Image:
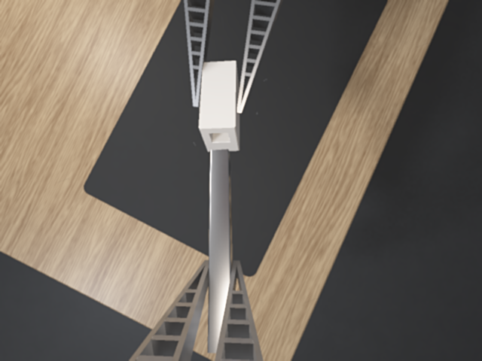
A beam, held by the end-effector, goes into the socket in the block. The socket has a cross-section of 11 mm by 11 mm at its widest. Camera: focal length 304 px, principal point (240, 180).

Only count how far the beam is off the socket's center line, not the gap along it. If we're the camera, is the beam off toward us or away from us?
toward us
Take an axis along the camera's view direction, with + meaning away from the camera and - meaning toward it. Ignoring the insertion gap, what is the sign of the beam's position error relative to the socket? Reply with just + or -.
-
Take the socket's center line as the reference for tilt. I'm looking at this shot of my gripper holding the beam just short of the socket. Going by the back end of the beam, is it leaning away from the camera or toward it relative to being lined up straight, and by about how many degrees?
Toward the camera, 5°
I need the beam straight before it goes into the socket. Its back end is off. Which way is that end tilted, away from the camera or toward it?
Toward the camera.
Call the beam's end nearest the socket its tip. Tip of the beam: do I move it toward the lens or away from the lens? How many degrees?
Toward the lens, 5°
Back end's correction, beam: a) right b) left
b
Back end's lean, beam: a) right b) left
a
